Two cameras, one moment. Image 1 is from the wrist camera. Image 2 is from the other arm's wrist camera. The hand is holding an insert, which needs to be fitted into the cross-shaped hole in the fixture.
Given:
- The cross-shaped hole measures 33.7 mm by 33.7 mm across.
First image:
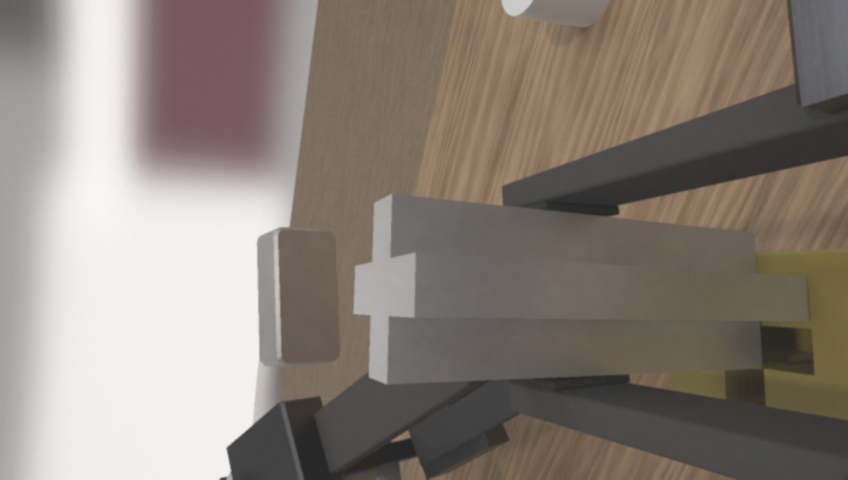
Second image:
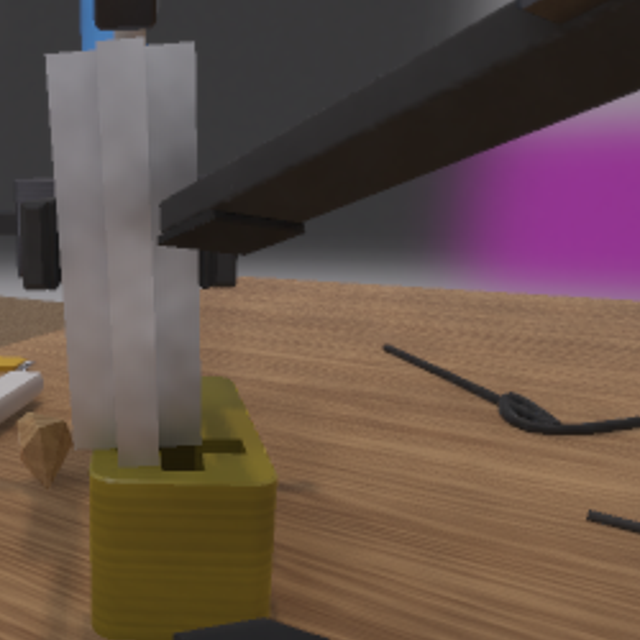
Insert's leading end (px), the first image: [739, 299]
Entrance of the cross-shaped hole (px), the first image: [742, 344]
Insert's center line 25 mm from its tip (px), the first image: [667, 297]
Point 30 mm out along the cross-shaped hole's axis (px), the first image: [658, 352]
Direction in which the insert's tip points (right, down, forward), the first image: [0.91, 0.07, 0.40]
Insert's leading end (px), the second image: [136, 440]
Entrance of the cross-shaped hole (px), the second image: [179, 445]
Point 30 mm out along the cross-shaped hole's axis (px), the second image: [182, 335]
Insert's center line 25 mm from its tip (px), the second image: [132, 350]
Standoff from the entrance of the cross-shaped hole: 1 mm
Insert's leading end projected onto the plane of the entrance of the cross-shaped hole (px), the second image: [136, 443]
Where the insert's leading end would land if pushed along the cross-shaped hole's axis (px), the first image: [742, 299]
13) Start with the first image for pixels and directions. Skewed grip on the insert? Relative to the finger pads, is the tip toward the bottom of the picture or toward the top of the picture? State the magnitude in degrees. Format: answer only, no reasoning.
3° down
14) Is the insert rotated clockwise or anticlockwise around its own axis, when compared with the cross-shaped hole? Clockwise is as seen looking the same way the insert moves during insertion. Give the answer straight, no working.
Anticlockwise
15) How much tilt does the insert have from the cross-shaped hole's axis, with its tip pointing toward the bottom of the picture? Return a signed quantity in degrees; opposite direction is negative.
3
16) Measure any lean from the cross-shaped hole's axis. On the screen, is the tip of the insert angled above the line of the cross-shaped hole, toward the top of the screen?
No
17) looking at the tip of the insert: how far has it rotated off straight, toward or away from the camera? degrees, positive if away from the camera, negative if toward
-2°
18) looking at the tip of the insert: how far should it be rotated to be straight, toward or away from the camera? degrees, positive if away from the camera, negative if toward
+2°
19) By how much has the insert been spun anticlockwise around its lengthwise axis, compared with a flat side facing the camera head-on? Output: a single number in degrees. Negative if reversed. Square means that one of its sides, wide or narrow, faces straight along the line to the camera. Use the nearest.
2
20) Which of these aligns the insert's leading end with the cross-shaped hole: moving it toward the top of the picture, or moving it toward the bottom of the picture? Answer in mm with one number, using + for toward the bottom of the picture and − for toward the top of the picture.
11
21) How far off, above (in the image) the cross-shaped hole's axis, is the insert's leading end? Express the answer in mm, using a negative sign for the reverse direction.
11
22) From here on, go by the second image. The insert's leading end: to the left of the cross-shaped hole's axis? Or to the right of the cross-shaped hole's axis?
Left
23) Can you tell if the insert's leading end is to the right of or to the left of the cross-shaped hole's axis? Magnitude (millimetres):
11 mm left
